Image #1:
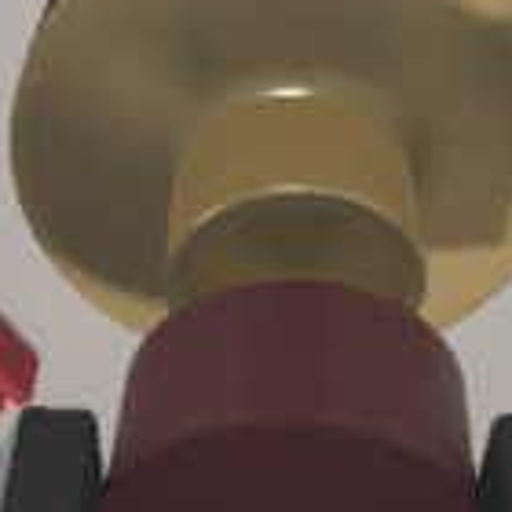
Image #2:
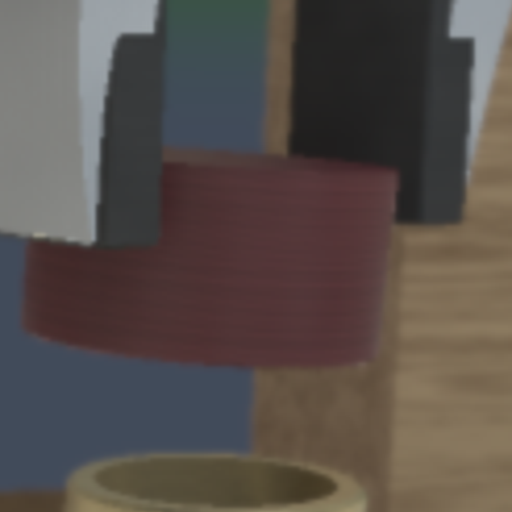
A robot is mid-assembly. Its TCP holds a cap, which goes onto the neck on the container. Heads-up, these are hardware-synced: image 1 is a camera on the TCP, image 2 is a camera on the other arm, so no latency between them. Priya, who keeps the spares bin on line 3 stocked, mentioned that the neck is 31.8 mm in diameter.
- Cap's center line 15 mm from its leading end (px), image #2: [210, 200]

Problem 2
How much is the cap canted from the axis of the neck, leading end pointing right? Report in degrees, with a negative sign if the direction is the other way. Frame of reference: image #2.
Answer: -3

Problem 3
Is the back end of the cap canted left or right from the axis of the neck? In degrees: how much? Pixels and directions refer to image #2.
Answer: Right, 3°
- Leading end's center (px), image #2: [197, 340]
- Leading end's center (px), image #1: [295, 406]
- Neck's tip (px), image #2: [215, 480]
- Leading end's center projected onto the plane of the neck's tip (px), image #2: [192, 474]

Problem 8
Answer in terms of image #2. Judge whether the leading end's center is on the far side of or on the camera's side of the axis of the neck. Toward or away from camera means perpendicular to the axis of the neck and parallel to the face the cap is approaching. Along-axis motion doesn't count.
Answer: Far side

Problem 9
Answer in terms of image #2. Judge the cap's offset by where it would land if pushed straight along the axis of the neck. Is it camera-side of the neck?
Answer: No.
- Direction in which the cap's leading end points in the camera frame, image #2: [-0.07, 0.98, 0.20]
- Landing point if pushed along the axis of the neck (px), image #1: [292, 315]
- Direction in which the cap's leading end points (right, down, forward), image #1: [0.06, -0.56, 0.82]
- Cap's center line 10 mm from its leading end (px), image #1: [292, 475]

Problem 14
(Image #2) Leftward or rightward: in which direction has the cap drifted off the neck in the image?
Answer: Leftward

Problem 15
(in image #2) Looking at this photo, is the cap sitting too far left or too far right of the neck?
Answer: It's sitting too far left.
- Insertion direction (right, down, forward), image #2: [-0.01, 0.98, 0.21]
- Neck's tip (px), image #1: [296, 293]
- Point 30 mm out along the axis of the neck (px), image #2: [226, 198]
